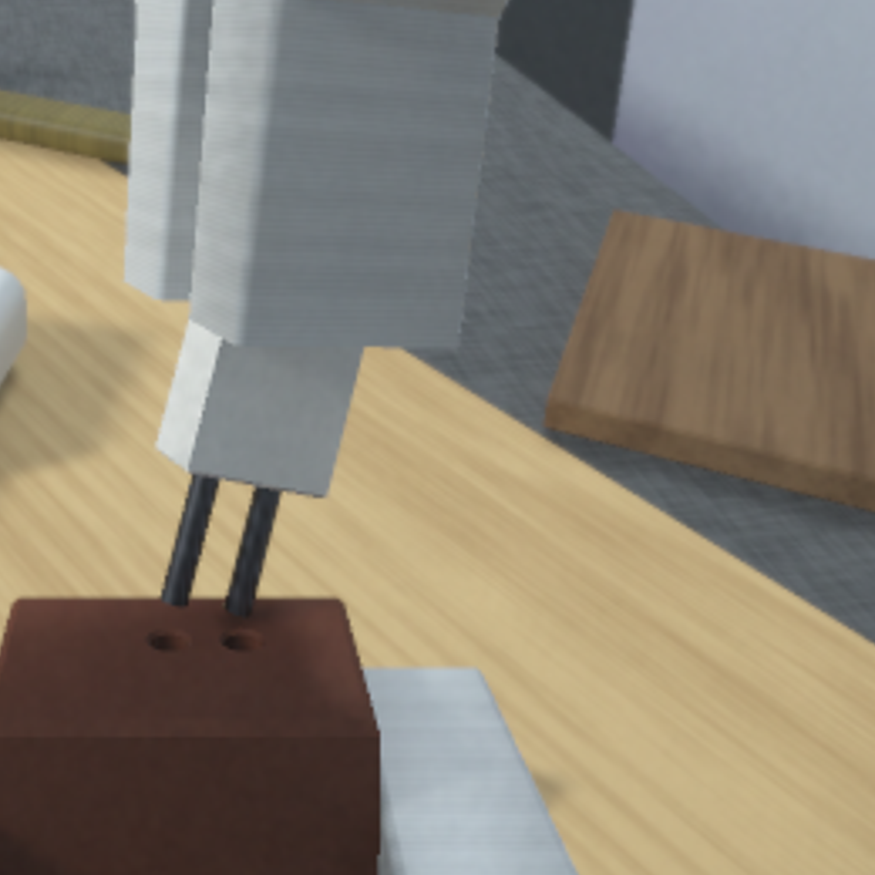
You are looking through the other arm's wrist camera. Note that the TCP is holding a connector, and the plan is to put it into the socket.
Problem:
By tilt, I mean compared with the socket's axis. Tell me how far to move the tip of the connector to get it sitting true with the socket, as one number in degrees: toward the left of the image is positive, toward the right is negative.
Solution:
-15°
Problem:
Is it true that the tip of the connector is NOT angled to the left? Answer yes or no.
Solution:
no
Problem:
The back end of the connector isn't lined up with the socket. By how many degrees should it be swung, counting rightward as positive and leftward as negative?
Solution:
-15°
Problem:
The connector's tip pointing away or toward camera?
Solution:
toward
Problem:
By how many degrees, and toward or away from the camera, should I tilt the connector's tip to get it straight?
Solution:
10 degrees, away from the camera.
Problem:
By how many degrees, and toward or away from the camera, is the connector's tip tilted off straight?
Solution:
10 degrees, toward the camera.
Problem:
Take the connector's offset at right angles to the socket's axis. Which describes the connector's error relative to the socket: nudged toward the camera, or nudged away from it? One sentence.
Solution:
It's nudged away from the camera.
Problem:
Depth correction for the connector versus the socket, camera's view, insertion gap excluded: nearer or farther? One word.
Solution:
nearer
